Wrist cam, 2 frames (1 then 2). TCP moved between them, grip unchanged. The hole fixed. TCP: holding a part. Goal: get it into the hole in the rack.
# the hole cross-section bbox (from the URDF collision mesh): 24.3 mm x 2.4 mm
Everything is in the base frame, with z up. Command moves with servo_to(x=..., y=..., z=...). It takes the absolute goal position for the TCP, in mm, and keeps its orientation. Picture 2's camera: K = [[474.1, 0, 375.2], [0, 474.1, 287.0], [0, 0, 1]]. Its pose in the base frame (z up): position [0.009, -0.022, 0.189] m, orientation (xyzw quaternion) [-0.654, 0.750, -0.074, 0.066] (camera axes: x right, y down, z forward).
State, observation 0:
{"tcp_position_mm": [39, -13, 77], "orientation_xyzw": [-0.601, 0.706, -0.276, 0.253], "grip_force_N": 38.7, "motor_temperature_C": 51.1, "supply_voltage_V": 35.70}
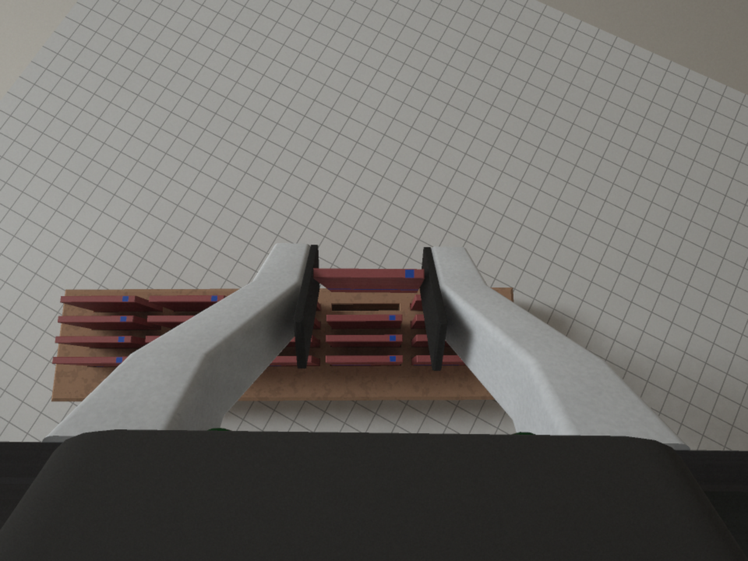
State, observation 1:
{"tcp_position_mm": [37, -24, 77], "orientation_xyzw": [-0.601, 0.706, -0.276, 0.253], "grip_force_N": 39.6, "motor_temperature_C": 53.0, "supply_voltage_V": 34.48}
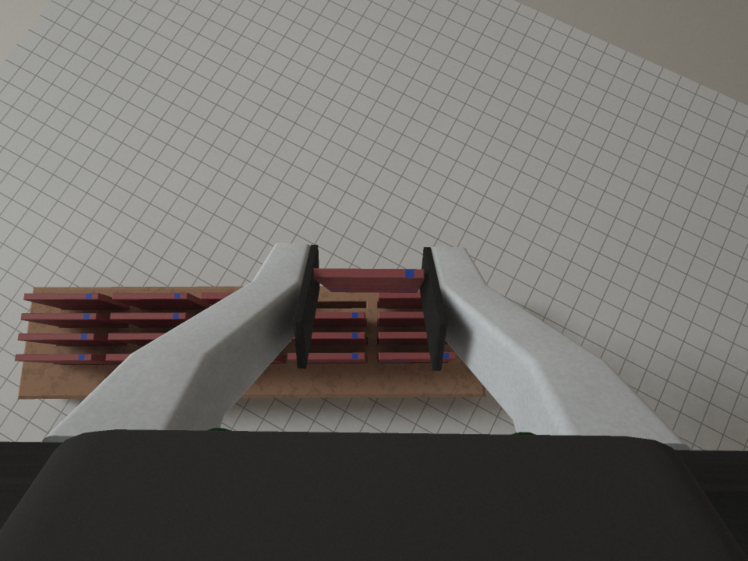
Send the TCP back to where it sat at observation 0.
servo_to(x=39, y=-13, z=77)

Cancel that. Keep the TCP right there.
servo_to(x=37, y=-24, z=77)
